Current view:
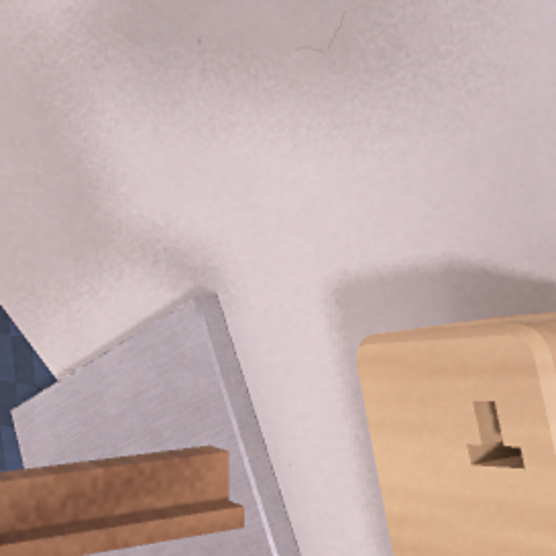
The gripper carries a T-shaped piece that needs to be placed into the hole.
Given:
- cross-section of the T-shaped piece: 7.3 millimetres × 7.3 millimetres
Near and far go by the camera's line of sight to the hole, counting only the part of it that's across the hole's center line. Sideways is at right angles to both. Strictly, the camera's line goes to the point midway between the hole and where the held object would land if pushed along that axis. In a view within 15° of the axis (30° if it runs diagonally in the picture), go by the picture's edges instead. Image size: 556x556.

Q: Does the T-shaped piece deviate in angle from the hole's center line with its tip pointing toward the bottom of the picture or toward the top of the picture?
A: down
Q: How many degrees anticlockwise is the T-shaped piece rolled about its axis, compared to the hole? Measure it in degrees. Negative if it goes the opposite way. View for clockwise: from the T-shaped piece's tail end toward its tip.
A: -11
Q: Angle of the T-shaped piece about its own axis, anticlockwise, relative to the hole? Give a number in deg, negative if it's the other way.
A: -11
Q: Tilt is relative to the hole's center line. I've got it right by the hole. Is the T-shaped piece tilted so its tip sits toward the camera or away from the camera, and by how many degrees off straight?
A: Tip away from the camera, 7°
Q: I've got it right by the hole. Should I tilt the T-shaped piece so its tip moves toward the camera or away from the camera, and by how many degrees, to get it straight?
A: Tip toward the camera, 7°
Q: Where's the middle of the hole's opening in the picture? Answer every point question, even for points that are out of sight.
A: [490, 433]
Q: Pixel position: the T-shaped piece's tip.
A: [221, 482]
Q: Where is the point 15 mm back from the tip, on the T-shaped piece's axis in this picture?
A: [104, 499]
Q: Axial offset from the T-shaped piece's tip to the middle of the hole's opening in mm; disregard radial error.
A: 36.7 mm
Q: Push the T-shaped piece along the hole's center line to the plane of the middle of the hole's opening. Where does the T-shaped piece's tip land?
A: [490, 433]
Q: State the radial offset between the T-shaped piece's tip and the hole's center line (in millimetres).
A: 0.1
